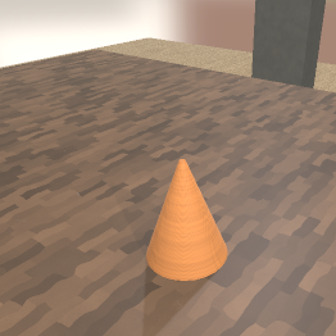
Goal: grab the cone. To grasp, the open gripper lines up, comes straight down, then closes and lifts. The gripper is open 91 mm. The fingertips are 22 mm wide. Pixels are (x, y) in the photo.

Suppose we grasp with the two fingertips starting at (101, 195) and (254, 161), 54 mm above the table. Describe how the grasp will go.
It's held firmly, and lifts cleanly.
